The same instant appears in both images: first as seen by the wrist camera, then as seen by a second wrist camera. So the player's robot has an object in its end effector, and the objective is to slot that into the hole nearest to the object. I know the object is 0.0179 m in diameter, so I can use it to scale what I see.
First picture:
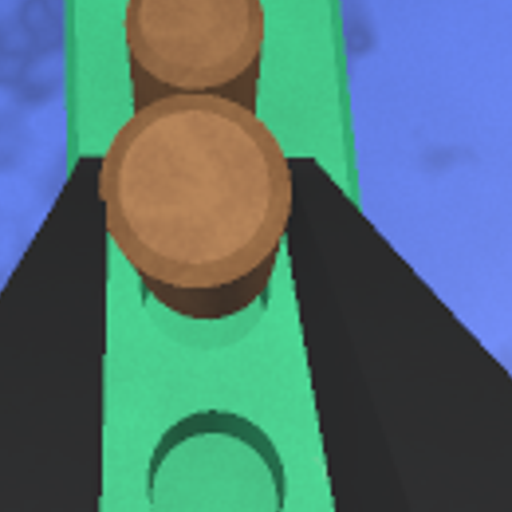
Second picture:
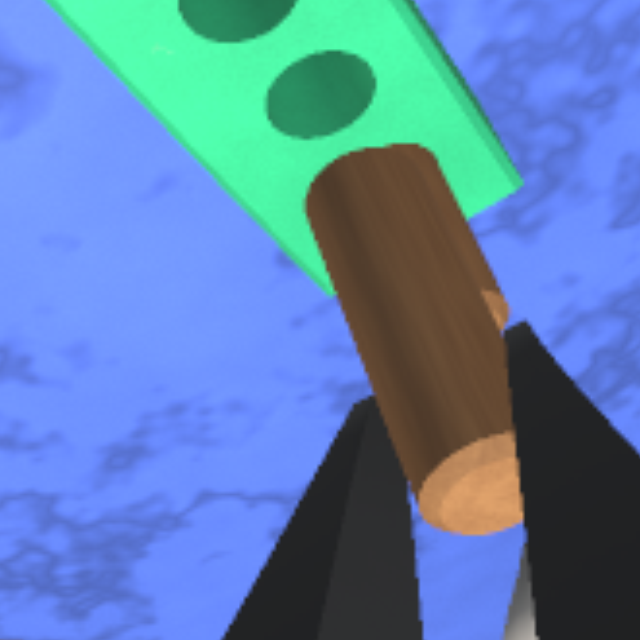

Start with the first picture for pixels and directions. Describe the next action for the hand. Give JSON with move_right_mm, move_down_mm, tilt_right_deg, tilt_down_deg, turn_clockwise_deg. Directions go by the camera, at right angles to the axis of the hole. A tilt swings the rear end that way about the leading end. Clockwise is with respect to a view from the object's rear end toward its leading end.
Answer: {"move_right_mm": 0.0, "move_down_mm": -0.1, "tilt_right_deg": 2, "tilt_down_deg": -8, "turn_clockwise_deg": 0}
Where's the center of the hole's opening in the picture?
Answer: (204,282)
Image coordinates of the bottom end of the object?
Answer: (205,247)
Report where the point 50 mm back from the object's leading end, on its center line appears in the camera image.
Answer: (196,198)
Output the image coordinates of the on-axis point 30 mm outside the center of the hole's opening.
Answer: (206,229)
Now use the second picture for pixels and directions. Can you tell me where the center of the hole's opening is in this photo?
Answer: (321,95)
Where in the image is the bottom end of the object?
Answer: (360,188)
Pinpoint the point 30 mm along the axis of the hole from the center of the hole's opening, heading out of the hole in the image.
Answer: (380,232)
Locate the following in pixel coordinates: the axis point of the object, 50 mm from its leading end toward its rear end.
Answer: (472,440)
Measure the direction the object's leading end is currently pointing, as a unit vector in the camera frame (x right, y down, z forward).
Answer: [-0.26, -0.55, 0.79]
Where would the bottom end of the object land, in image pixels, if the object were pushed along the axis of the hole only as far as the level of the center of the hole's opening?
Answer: (320,95)
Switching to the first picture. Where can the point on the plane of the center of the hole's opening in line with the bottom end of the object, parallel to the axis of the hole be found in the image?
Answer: (204,282)
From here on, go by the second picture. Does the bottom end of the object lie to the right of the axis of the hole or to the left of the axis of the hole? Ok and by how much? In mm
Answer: 0.0 mm
